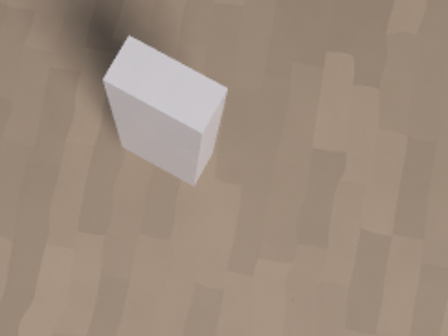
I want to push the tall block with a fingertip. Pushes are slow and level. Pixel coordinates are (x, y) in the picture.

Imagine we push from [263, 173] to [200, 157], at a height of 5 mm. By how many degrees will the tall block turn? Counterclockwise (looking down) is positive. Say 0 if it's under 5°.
0
